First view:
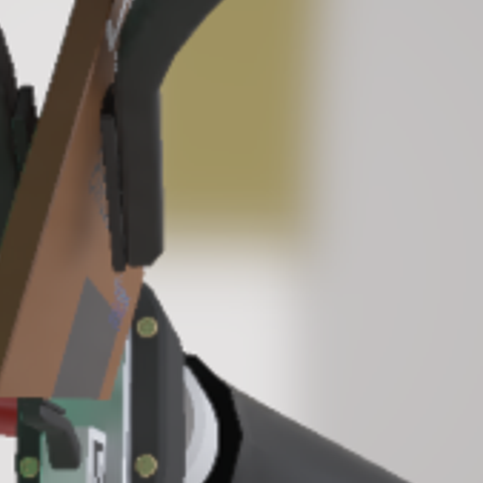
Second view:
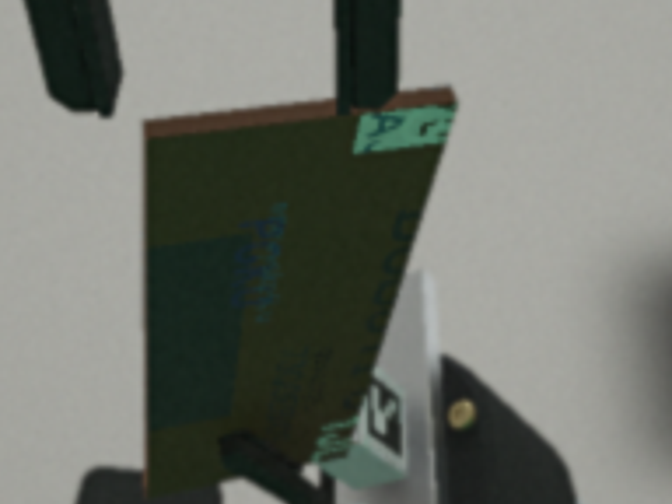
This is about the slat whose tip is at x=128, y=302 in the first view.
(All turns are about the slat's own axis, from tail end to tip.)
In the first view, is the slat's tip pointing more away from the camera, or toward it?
away
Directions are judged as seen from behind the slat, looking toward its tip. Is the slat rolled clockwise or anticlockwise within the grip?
clockwise
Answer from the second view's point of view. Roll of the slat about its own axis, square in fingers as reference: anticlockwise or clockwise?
anticlockwise
